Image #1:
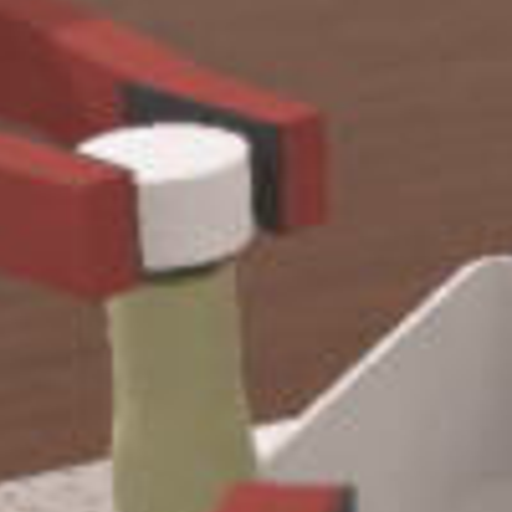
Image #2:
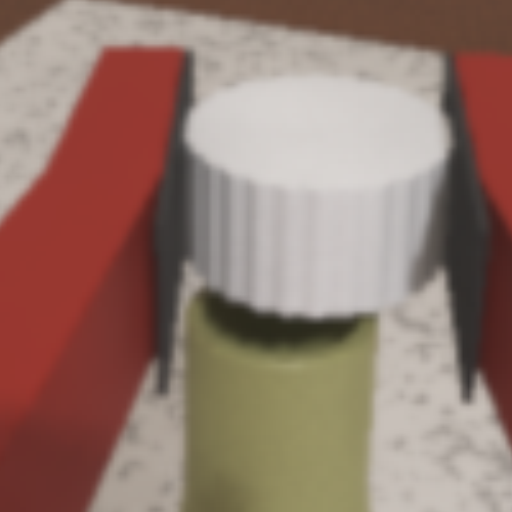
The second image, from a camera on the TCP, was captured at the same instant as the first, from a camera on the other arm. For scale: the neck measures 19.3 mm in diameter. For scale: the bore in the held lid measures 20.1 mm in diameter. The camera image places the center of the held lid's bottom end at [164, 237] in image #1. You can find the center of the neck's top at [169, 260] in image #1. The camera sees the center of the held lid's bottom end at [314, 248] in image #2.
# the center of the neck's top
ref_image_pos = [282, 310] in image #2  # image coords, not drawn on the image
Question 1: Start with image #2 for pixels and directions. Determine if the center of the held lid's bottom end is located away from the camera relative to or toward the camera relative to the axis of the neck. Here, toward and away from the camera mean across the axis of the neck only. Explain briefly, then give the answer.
Image #2: leading end at [314, 248], neck at [282, 310]
Image #1: leading end at [164, 237], neck at [169, 260]
Let g be the gap along the axis, d the offset away from image #2's camera, and s the offset to the right in image #2
s ≈ 3.0 mm
In image #2 it looks 6.3 mm out along the axis: 0.85 g + 0.52 d - 0.01 s = 6.3
In image #1 it looks 3.5 mm out along the axis: 0.94 g - 0.28 d - 0.21 s = 3.5
Solving: g = 5.4 mm, d = 3.4 mm
So: Away
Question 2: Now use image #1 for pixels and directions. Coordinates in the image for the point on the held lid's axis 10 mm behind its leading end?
[160, 172]
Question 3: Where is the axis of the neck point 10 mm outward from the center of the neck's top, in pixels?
[165, 196]
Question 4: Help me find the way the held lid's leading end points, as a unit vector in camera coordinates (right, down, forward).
[0.00, 0.86, 0.51]
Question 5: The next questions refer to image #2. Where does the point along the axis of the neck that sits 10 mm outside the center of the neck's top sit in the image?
[284, 221]
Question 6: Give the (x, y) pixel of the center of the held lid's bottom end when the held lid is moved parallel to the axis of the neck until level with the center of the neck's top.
[312, 294]
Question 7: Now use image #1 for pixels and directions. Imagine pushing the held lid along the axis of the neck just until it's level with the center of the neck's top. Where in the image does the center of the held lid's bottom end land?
[166, 271]
